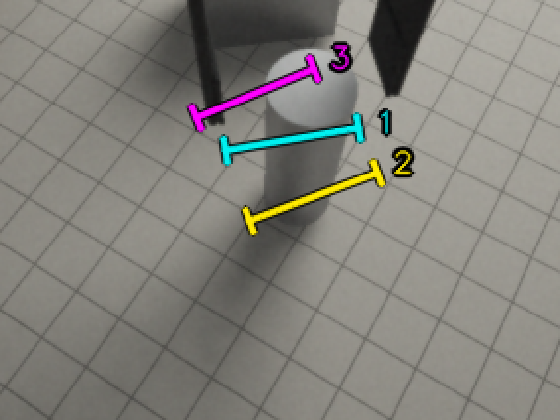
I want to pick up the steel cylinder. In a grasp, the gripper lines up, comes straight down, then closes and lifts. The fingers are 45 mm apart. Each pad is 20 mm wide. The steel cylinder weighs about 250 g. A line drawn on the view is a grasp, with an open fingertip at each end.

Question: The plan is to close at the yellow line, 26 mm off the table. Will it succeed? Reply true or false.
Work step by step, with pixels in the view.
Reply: Open fingertips: (249, 220) and (377, 172)
Way in: clear.
The fingers overlap it by 45 mm from their tips.
Width at the pads: 23 mm
Once gripped, the pads press on it about 15° from head-on.
Weight: about 250 g
Center of mass: (303, 150), 8 mm horizontally from the middle of where it's gripped
The pads can hold that.
Answer: true
